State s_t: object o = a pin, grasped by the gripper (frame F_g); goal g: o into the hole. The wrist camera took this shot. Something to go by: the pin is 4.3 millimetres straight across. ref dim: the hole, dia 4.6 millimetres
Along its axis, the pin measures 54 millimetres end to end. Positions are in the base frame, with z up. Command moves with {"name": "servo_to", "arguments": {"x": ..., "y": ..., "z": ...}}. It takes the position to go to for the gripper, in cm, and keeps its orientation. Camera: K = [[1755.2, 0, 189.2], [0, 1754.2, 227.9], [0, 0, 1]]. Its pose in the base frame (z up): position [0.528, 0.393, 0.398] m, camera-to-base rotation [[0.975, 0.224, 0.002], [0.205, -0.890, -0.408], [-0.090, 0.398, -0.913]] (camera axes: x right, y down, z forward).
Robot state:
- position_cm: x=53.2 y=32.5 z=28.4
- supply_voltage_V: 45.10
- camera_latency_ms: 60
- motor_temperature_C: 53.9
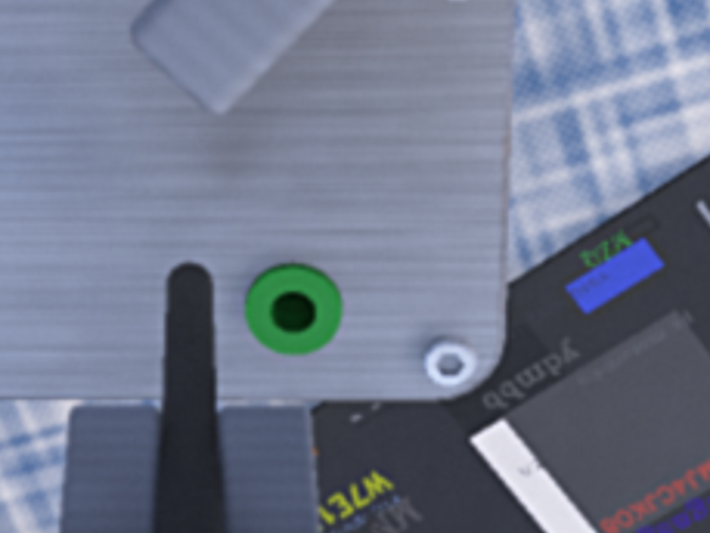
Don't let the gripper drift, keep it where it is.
{"name": "servo_to", "arguments": {"x": 53.2, "y": 32.5, "z": 28.4}}
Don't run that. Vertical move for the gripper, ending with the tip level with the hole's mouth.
{"name": "servo_to", "arguments": {"x": 53.2, "y": 32.5, "z": 27.2}}
